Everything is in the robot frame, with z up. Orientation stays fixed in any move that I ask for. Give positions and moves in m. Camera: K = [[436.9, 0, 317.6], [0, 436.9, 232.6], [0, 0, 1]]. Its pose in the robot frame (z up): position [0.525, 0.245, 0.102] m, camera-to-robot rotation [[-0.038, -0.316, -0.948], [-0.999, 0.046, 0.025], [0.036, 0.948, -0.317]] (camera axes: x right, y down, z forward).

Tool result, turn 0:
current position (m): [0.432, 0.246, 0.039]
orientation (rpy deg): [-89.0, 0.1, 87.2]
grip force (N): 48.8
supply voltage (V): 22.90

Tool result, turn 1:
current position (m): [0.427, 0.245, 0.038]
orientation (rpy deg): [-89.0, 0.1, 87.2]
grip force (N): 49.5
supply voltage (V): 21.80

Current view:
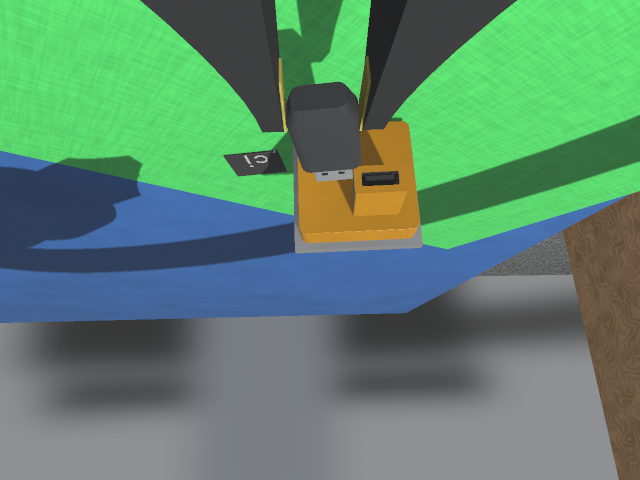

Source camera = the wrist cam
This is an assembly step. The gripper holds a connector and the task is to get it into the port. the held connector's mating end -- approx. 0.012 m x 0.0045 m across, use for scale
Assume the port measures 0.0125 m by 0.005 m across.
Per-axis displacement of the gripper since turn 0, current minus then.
[-0.005, -0.001, -0.001]

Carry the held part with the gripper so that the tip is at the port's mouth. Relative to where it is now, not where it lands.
[-0.004, -0.015, 0.000]
